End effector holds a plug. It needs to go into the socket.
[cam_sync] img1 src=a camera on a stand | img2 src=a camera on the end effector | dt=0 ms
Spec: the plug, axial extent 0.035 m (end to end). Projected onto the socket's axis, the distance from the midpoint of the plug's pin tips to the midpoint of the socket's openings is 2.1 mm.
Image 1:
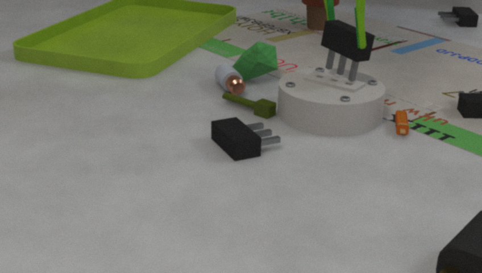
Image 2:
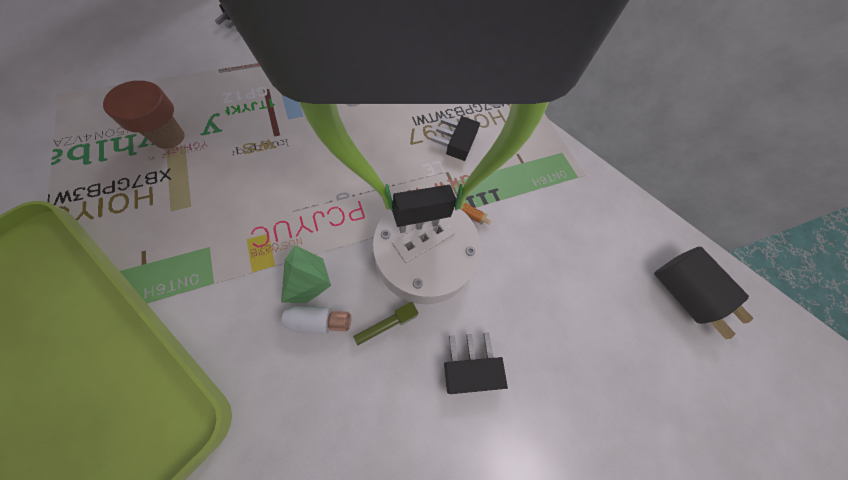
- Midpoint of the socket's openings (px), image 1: (334, 79)
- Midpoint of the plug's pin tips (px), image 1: (339, 74)
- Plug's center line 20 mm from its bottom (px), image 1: (345, 48)
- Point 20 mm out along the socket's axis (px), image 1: (336, 52)
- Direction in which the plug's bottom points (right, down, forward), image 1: [-0.14, 0.90, 0.42]
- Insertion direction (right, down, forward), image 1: [-0.02, 0.91, 0.41]
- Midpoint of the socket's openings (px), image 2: (423, 237)
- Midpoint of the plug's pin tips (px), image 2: (418, 227)
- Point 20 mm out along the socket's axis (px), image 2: (426, 224)
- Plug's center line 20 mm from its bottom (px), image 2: (422, 211)
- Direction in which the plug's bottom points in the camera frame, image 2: [-0.13, 0.50, 0.86]
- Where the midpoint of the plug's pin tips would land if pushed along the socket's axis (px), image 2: (418, 228)
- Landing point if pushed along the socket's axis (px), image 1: (339, 76)
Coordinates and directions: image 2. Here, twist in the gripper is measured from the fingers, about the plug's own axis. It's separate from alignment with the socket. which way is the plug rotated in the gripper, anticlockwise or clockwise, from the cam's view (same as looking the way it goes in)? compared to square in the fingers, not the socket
anticlockwise
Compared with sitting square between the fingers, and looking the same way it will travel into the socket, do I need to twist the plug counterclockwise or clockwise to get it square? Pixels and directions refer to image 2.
clockwise
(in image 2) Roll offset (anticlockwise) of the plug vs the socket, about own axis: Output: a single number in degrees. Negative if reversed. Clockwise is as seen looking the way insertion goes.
-17
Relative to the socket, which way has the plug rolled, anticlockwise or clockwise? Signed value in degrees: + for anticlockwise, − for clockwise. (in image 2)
-17
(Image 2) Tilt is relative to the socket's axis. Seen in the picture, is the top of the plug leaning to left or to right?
right
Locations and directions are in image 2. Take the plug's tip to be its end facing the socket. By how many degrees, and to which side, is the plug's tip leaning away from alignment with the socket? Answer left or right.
2 degrees, left
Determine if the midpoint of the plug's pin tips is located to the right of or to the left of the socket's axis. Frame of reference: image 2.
Left
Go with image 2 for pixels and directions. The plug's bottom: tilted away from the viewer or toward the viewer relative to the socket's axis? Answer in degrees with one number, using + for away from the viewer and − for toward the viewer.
-7
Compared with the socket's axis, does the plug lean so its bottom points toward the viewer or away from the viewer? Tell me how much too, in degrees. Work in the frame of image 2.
7° toward
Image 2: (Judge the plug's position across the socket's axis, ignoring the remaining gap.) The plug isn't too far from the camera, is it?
Yes, it is.
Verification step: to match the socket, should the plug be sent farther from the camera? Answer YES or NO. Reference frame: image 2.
NO
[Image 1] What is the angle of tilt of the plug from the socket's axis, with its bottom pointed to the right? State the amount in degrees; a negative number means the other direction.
-7
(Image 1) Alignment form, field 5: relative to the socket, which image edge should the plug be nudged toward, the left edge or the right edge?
Left edge
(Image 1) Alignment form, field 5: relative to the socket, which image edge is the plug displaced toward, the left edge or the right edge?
Right edge
